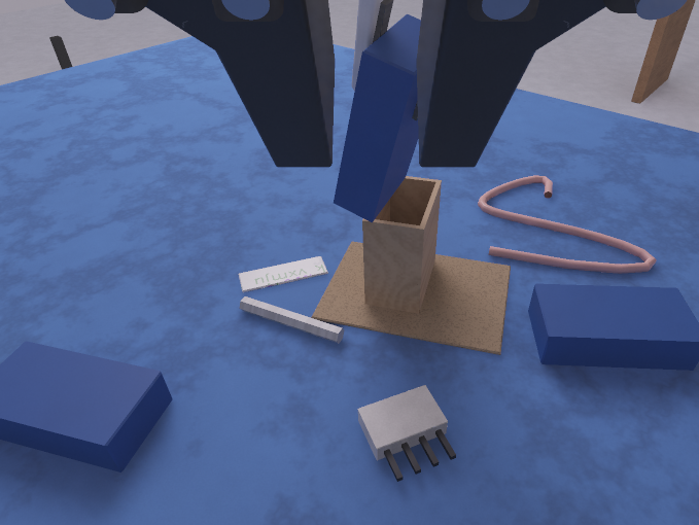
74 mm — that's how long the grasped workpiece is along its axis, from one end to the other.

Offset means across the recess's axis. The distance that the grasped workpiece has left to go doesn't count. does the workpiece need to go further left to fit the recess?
no
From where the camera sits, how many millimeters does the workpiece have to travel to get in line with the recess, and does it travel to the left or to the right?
16.5 mm, to the right
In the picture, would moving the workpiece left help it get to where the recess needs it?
No
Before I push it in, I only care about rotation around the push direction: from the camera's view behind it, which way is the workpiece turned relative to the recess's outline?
Clockwise
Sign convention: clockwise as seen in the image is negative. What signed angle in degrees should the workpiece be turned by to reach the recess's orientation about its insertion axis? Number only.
9
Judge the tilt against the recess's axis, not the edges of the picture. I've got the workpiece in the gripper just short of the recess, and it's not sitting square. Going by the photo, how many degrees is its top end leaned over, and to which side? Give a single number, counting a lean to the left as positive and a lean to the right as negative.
-12°
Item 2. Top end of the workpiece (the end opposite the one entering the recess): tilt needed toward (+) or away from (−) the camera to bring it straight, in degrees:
-12°
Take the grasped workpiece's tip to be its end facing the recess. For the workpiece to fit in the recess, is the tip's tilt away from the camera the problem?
Yes
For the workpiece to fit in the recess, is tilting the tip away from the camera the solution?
No
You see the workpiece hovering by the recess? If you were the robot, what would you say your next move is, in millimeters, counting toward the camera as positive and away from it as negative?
-17.0 mm
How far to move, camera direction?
17.0 mm away from the camera.
